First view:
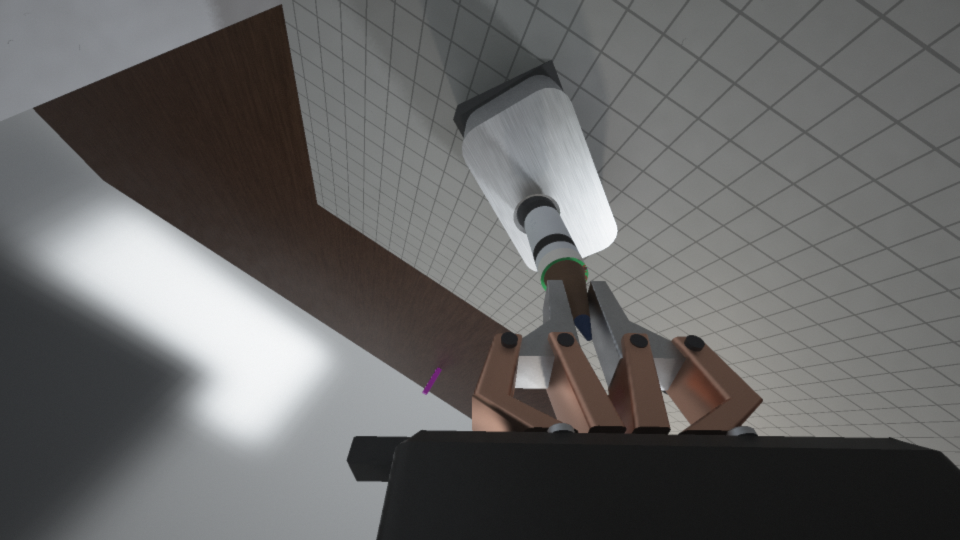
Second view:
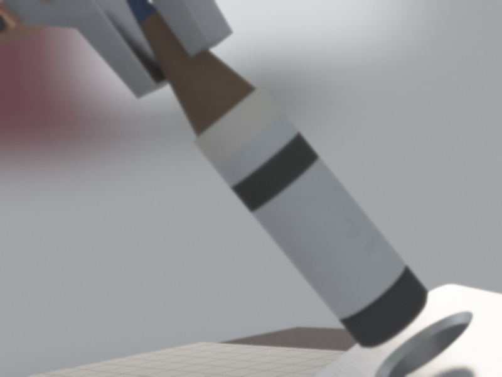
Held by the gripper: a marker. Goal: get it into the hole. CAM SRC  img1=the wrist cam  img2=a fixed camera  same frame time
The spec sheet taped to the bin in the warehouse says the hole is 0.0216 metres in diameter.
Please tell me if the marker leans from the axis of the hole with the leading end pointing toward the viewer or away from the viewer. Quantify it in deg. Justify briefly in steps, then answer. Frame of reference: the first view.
If it were straight, the marker would be seen about 30° from end-on
It's seen about 27° from end-on
Its rear end leans 30 - 27 = 3° toward the viewer, so its leading end points away from the viewer
Final answer: away, 3°
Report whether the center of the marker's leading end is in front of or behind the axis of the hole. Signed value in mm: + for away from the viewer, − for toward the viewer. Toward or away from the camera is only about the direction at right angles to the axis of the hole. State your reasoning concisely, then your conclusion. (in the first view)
The first view: leading end at [539, 215], hole at [536, 215]
The second view: leading end at [396, 322], hole at [423, 346]
Let g be the gap along the axis, d the offset away from the first view's camera, and s the offset to the right in the first view
s ≈ 1.5 mm
In the first view it looks 0.4 mm out along the axis: 0.49 g + 0.87 d - 0.01 s = 0.4
In the second view it looks 7.1 mm out along the axis: 0.97 g + 0.26 d + 0.01 s = 7.1
Solving: g = 8.5 mm, d = -4.3 mm
Final answer: -4.3
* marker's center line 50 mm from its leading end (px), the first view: [560, 268]
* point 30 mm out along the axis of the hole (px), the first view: [543, 245]
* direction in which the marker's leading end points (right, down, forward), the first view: [-0.03, -0.56, 0.83]
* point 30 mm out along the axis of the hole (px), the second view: [342, 232]
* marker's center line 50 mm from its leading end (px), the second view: [245, 136]
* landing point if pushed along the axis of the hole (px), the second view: [420, 355]
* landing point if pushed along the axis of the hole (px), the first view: [537, 208]
